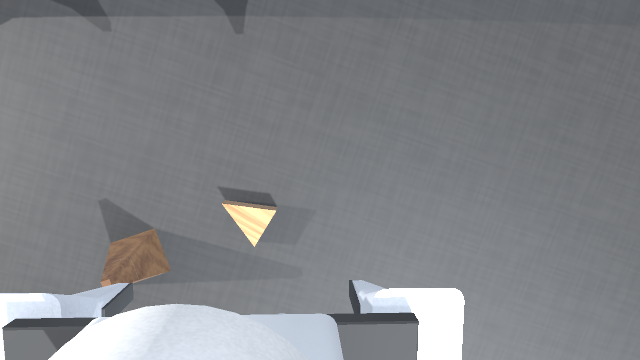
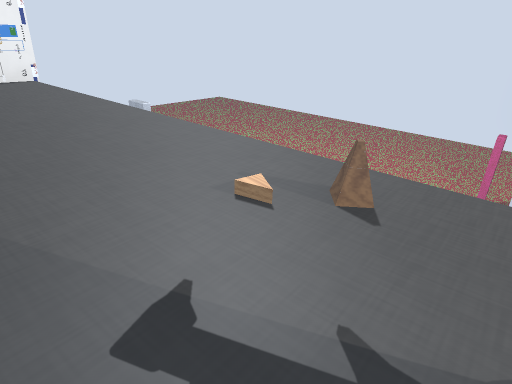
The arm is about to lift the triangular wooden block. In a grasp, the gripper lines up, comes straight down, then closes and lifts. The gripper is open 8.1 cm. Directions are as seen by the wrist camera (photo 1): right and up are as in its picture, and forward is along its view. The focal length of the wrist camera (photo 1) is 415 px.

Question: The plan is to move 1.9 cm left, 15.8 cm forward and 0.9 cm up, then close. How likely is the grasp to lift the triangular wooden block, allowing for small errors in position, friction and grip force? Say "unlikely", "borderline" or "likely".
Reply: borderline

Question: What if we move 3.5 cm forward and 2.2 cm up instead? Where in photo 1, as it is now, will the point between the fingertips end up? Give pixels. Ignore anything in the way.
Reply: [256, 222]

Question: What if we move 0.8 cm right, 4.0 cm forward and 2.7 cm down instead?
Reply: [275, 324]
